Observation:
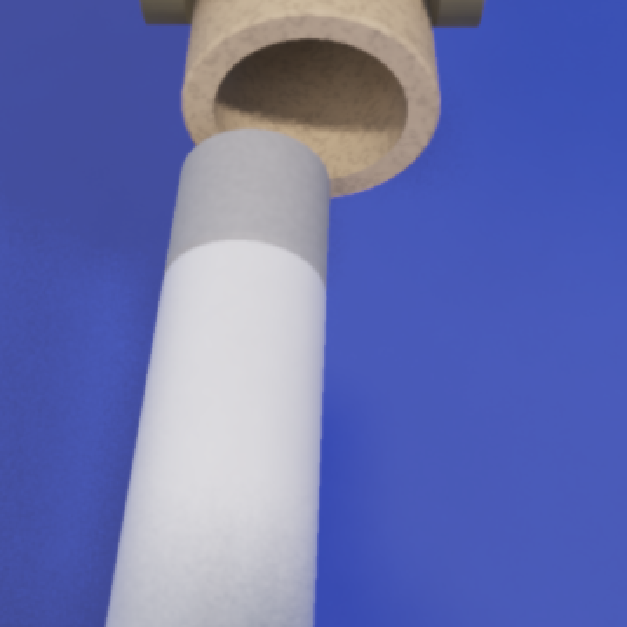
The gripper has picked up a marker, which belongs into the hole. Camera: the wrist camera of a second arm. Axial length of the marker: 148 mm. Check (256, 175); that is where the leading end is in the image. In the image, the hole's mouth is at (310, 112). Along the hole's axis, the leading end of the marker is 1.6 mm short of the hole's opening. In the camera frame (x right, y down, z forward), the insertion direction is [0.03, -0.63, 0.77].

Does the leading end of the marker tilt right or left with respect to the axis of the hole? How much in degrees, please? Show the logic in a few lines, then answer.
Leading end at (256, 175)
30 mm back along its center line: (229, 444)
If it were straight, that would be at (239, 443)
The difference has a component of 10.6 px left
At about 12.28 px/mm, that's 10.6 / 12.28 = 0.9 mm
Its tail end leans asin(0.9 / 30) = 2° that way, so its leading end points right
Answer: 2° right

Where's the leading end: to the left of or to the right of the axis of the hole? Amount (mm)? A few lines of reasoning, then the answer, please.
Leading end at (256, 175), hole at (310, 112)
Gap along the axis ≈ 1.6 mm
Pushed straight in, it lands at (256, 163)
Its miss has a component of 51.4 px left
Scale that way ≈ 10.06 px/mm
Offset = 51.4 / 10.06 = 5.1 mm
Answer: 5.1 mm left

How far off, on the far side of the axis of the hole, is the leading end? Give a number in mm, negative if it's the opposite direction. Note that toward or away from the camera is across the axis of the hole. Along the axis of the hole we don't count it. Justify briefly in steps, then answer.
Leading end at (256, 175), hole at (310, 112)
Gap along the axis ≈ 1.6 mm
Pushed straight in, it lands at (256, 163)
Its miss has a component of 53.1 px to the far side
Scale that way ≈ 7.2 px/mm
Offset = 53.1 / 7.2 = 7.4 mm
Answer: 7.4

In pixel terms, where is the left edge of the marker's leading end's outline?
(192, 171)

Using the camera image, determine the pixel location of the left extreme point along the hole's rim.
(213, 108)

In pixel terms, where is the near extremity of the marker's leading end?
(257, 129)

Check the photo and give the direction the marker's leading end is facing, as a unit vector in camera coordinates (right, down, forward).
[0.06, -0.64, 0.77]

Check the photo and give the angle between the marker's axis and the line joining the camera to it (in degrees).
47

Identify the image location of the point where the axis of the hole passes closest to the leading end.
(310, 124)
